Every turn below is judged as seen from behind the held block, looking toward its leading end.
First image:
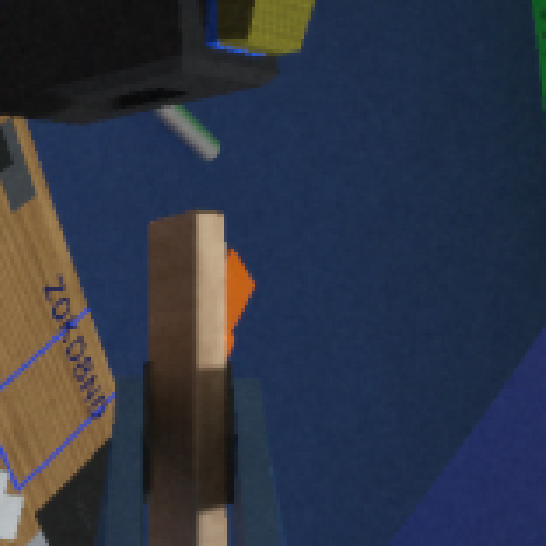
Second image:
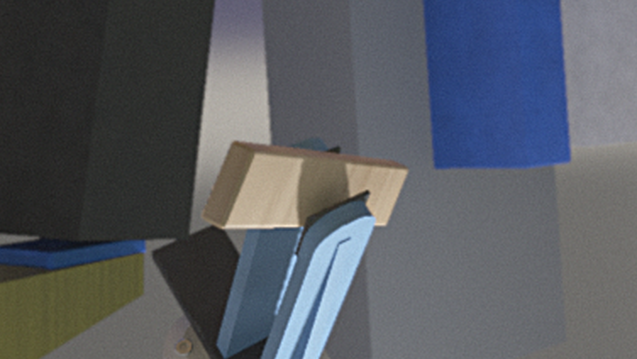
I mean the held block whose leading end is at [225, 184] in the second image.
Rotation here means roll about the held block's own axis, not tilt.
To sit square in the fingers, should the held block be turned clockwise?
no

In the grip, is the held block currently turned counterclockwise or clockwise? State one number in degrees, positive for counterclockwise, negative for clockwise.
-29.3
